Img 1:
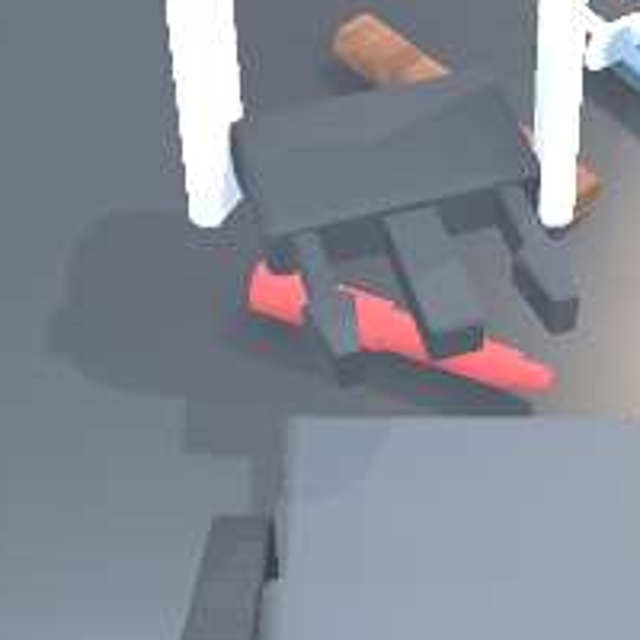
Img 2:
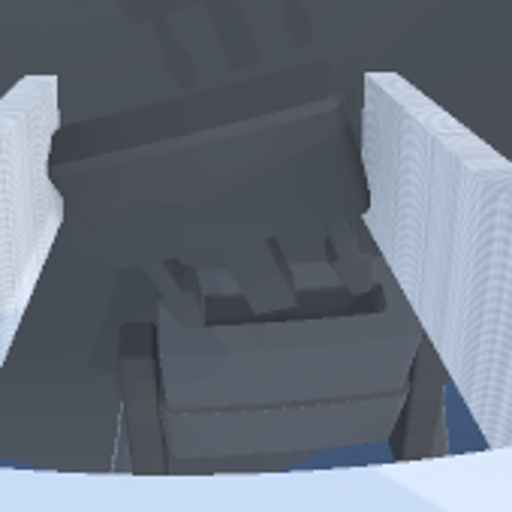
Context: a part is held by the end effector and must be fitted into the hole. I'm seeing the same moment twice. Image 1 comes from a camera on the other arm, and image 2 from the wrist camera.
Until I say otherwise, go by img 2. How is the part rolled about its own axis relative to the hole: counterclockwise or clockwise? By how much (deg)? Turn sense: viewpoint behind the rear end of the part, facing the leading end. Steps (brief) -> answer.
Across its leading end, its midline runs from [185, 314] to [369, 275]
Matched to the hole, that would run from [185, 316] to [368, 273]
So it's rolled about 1° clockwise
Final answer: Clockwise, 1 degree

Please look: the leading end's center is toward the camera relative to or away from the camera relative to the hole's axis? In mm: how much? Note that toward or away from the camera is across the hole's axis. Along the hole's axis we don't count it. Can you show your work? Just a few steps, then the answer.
Img 2: leading end at [275, 297], hole at [289, 305]
Img 1: leading end at [458, 342], hole at [490, 467]
Let g be the gap along the axis, d the offset away from img 2's camera, and s the offset to the right in img 2
s ≈ -2.3 mm
In img 2 it looks 1.1 mm out along the axis: 0.54 g + 0.84 d + 0.01 s = 1.1
In img 1 it looks 14.5 mm out along the axis: 0.8 g - 0.6 d + 0.06 s = 14.5
Solving: g = 13.0 mm, d = -7.0 mm
Final answer: Toward, 7.0 mm

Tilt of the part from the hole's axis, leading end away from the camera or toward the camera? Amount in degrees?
Away, 4 degrees

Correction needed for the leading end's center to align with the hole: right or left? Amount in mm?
Right, 2.3 mm

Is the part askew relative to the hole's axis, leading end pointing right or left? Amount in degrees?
Right, 17 degrees

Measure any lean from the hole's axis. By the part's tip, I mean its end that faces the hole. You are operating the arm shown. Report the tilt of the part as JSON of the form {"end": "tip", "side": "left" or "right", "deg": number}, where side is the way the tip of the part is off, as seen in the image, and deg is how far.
{"end": "tip", "side": "right", "deg": 17}

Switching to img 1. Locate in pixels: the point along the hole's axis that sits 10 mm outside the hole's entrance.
[487, 400]

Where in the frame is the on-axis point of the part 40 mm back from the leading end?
[364, 126]

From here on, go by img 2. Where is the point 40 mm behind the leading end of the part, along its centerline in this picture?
[189, 127]

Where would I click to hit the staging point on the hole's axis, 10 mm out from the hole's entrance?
[292, 272]

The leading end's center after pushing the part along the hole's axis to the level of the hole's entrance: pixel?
[272, 338]

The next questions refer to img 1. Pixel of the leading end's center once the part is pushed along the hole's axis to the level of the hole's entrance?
[460, 431]
